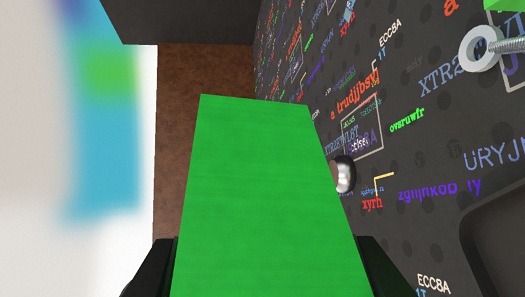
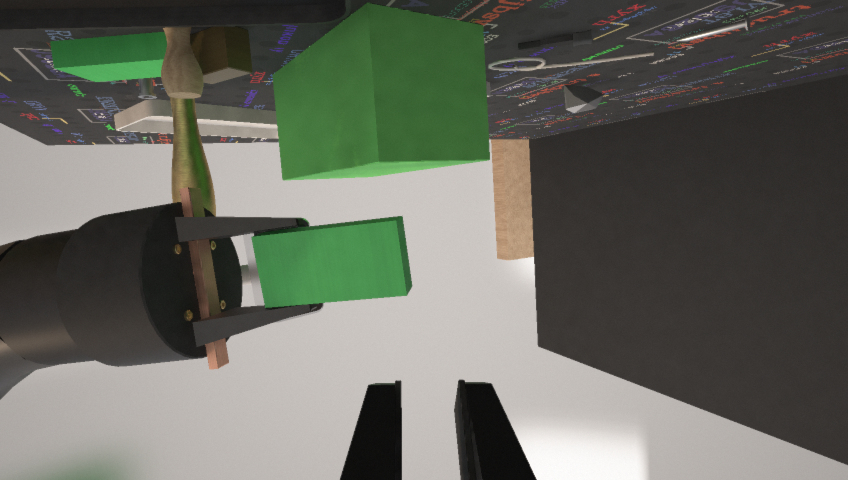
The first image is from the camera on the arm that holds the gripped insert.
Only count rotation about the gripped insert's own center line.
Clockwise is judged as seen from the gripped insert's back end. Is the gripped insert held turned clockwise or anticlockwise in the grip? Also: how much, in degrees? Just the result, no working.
7.8° clockwise
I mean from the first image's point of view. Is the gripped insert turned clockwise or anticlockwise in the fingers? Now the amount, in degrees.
7.8° clockwise
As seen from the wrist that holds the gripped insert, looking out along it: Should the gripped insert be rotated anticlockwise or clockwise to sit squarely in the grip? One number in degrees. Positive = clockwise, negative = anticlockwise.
-7.8
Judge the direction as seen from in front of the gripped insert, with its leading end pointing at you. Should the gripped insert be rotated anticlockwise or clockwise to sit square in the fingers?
clockwise
